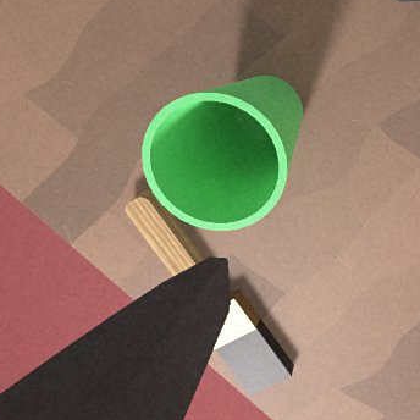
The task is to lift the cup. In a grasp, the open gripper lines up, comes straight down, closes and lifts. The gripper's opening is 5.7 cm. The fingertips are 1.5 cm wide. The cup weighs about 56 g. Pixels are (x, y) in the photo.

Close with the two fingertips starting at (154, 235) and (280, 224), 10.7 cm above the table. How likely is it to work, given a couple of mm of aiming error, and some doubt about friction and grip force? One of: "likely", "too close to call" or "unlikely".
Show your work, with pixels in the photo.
Way in: clear.
Between the pads: nothing. They close 0.4 cm short of it.
Answer: unlikely
